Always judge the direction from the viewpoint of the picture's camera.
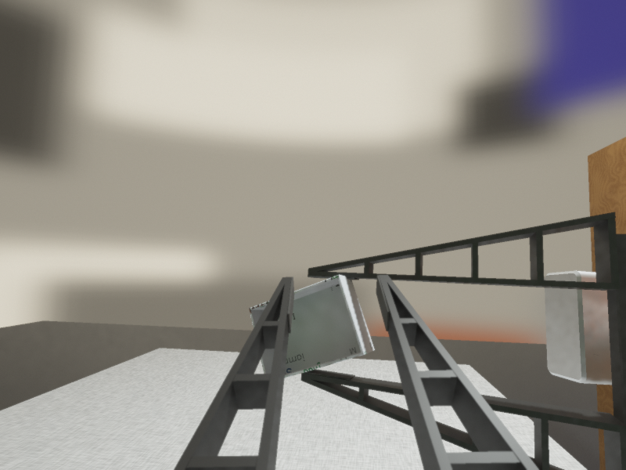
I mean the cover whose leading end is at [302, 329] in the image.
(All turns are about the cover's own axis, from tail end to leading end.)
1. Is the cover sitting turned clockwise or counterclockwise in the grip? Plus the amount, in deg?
Counterclockwise, 22°
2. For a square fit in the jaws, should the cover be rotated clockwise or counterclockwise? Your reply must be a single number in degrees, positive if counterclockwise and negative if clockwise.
-22
